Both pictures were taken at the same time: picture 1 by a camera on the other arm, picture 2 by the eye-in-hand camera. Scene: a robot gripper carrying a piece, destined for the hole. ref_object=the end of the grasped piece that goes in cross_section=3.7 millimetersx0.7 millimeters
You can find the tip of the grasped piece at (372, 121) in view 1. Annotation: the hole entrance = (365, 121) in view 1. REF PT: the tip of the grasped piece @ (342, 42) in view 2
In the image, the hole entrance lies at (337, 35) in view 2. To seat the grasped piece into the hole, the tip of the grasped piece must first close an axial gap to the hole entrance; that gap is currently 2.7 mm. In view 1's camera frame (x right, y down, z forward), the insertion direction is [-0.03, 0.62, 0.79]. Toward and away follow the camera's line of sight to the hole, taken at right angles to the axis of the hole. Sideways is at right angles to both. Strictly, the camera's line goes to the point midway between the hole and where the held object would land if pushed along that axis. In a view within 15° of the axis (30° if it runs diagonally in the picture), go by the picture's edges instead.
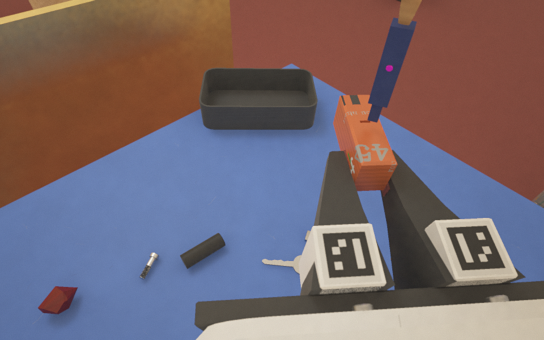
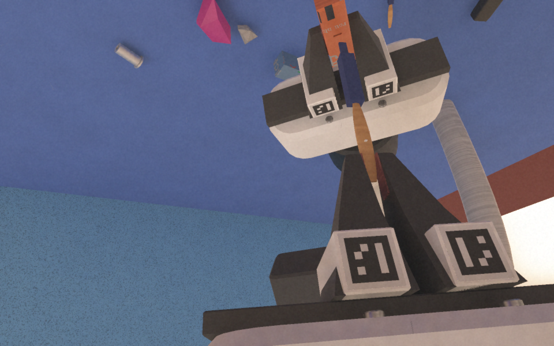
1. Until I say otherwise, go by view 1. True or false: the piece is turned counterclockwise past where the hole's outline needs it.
False

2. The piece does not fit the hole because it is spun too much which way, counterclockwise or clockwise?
clockwise

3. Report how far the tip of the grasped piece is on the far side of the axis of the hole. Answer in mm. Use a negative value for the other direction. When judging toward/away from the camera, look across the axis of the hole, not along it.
-1.9

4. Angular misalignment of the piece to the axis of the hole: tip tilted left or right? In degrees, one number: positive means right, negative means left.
2.1

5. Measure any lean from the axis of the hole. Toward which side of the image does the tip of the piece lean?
Right

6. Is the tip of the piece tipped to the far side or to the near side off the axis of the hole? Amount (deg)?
Far side, 1.3°

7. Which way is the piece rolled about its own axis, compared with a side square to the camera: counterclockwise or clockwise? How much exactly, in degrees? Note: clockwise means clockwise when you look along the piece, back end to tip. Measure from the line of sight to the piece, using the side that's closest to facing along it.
Unclear from this view: probably between 15.0° clockwise and 20.0° counterclockwise. I'd look again from closer, or from another side.

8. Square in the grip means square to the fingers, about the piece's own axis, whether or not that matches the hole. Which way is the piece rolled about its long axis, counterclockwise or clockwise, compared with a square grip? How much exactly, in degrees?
Unclear from this view: somewhere between 22.0° clockwise and 12.0° counterclockwise. I'd look again from closer, or from another side.
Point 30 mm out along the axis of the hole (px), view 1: (392, 46)
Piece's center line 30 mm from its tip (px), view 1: (397, 43)
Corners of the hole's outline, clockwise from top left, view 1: (359, 120), (370, 120), (371, 122), (360, 122)
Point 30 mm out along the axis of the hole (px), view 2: (351, 84)
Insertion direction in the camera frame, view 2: [-0.11, -0.89, 0.45]
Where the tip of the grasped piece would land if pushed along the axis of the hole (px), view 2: (340, 38)
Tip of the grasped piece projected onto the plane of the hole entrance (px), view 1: (370, 126)

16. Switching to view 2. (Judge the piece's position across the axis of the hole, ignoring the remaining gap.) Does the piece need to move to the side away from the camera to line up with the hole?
No

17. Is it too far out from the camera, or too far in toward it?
Too far out from the camera, 2.7 mm.
